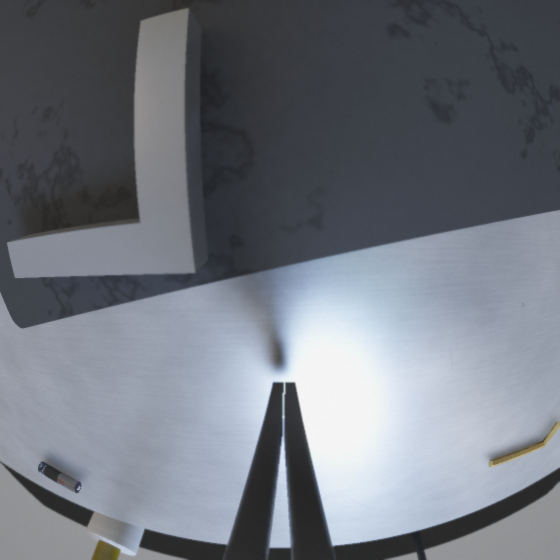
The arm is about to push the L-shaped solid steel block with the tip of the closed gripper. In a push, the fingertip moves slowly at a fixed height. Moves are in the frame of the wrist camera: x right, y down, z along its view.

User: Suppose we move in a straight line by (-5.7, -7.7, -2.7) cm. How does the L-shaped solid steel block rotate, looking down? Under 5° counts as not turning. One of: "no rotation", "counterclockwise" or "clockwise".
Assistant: counterclockwise

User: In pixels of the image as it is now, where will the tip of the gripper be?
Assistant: (108, 176)
